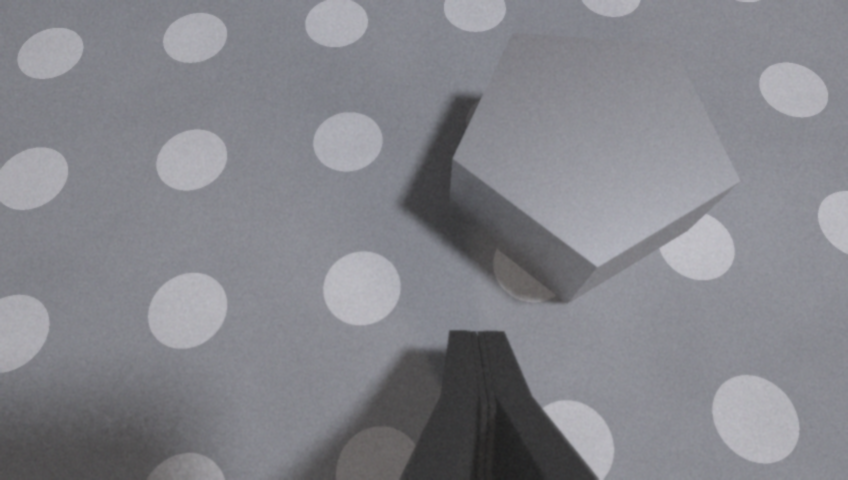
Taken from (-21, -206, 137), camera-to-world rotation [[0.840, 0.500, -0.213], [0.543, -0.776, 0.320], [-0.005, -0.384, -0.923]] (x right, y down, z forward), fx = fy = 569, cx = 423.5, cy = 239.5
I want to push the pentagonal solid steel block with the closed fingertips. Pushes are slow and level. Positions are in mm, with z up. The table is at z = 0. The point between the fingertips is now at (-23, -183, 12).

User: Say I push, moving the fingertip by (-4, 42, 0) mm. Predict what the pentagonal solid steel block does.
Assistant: It slides along with almost no turn.

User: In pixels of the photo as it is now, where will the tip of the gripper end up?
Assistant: (549, 219)

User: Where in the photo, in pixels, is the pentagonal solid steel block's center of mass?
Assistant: (579, 161)
